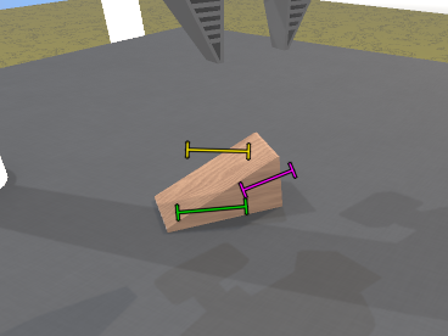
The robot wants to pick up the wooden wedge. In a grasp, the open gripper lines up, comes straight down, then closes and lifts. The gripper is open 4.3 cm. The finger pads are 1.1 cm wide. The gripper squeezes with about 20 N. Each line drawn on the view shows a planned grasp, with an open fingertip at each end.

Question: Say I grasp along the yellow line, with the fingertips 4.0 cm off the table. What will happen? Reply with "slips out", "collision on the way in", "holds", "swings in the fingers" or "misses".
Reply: misses
